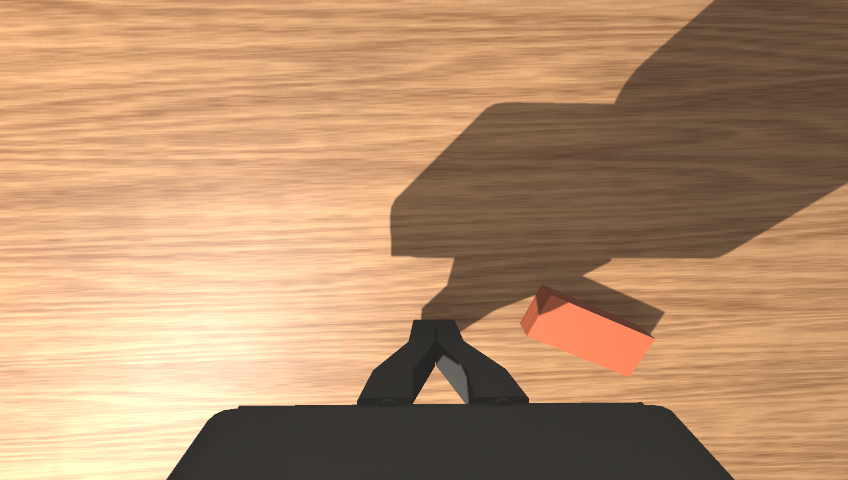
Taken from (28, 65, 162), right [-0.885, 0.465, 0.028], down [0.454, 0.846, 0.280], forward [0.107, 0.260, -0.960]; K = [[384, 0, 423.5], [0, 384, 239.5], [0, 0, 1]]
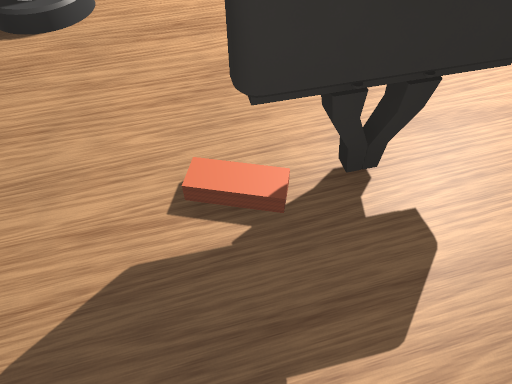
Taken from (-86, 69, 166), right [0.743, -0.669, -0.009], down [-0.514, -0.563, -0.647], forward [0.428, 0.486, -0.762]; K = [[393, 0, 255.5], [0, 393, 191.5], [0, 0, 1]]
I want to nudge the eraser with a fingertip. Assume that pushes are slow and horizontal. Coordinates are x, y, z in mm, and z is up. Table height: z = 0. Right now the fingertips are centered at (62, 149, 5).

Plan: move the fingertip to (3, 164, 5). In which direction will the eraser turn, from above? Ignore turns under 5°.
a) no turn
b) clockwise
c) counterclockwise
b
